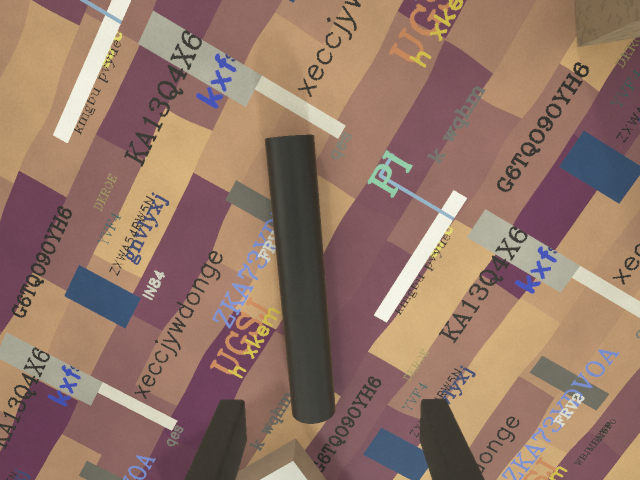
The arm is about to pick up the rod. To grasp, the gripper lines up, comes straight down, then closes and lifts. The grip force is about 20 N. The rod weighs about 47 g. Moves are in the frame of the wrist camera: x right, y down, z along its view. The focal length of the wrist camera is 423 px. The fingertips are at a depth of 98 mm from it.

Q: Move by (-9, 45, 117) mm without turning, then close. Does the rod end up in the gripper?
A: Yes

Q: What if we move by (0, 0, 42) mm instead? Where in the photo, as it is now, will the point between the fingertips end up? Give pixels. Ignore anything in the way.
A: (328, 365)

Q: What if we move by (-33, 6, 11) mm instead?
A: (203, 426)

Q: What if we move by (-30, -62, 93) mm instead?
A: (259, 195)

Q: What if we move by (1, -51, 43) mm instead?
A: (331, 212)

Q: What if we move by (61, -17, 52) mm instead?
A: (499, 310)
